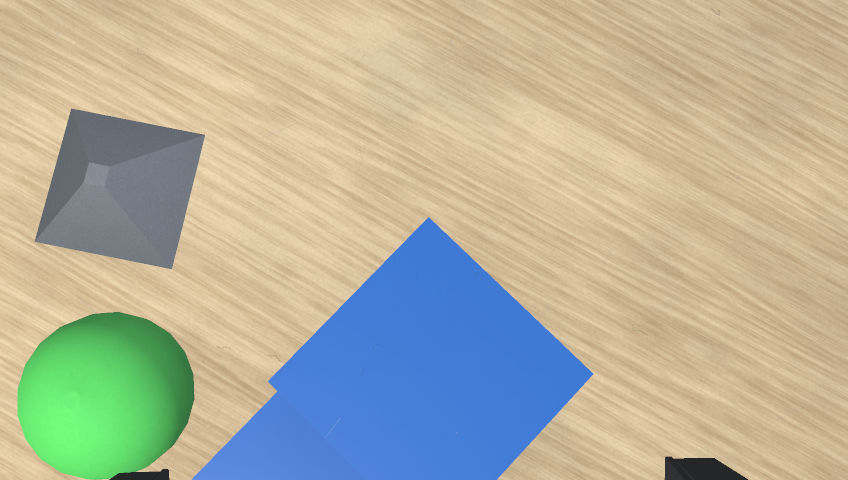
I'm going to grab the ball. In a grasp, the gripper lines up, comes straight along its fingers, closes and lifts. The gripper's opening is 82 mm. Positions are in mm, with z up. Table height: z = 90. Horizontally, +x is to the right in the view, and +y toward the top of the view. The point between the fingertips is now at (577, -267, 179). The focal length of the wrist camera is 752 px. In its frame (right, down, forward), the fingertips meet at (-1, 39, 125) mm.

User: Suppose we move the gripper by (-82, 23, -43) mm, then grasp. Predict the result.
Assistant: The fingers miss it, and close on air.
